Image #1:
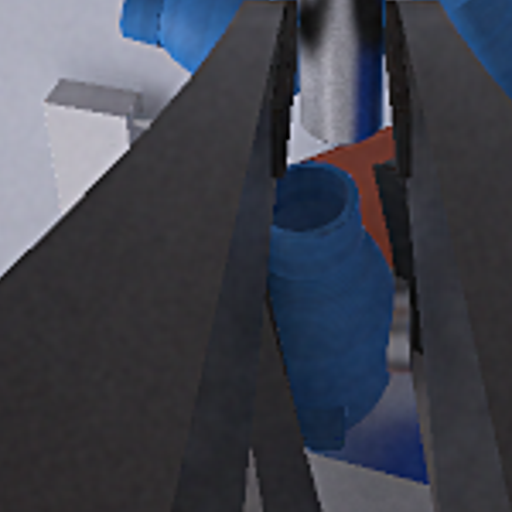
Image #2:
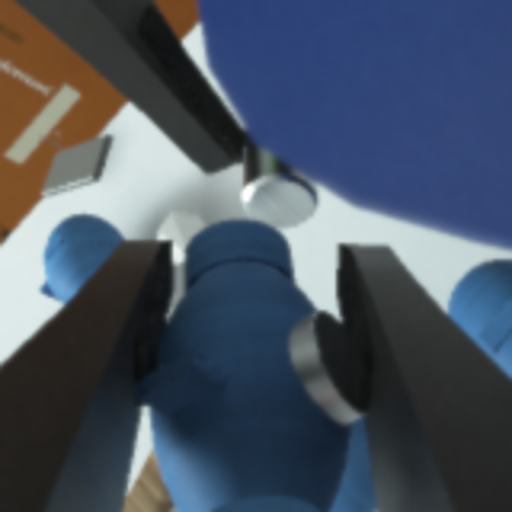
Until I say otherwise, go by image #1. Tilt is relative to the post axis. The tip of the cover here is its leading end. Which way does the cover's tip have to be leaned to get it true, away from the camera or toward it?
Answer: Away
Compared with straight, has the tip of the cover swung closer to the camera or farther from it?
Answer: closer
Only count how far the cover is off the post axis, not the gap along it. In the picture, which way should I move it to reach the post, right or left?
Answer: right
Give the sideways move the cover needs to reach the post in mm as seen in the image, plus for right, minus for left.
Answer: +6.1 mm
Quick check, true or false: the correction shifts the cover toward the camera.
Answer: False
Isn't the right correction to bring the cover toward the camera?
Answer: No
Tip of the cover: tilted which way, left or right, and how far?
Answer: 4° to the left
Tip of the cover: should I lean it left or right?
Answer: Right.
